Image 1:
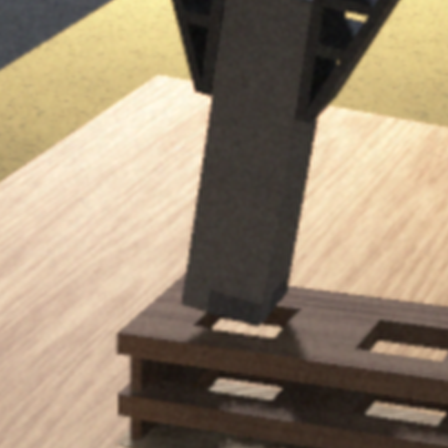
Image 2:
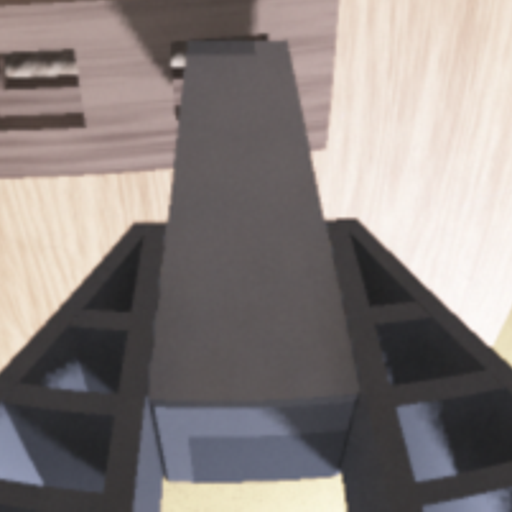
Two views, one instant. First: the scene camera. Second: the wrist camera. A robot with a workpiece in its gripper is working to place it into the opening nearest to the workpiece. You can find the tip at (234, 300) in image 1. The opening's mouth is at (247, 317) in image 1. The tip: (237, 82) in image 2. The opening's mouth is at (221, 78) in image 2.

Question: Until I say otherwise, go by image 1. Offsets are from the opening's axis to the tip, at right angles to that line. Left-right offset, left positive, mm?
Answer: 3.2 mm
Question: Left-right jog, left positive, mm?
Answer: -3.2 mm
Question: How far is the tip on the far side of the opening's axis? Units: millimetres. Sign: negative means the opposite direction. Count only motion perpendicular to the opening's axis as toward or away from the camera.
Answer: -0.7
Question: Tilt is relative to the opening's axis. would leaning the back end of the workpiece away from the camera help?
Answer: yes
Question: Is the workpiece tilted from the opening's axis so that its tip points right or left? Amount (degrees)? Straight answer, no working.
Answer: 7° left
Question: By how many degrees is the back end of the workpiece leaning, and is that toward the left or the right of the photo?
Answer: 7°, toward the right.
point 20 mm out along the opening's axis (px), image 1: (249, 240)
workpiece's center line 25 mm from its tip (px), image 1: (249, 209)
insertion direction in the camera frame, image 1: [0.03, 0.90, 0.44]
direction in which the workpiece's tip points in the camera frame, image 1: [-0.07, 0.82, 0.57]
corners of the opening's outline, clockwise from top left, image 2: (170, 41), (269, 32), (267, 111), (175, 120)
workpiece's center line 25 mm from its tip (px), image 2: (240, 152)
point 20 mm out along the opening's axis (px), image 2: (237, 136)
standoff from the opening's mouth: 4.7 mm
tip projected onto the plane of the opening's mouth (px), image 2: (233, 70)
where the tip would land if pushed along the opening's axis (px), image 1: (233, 318)
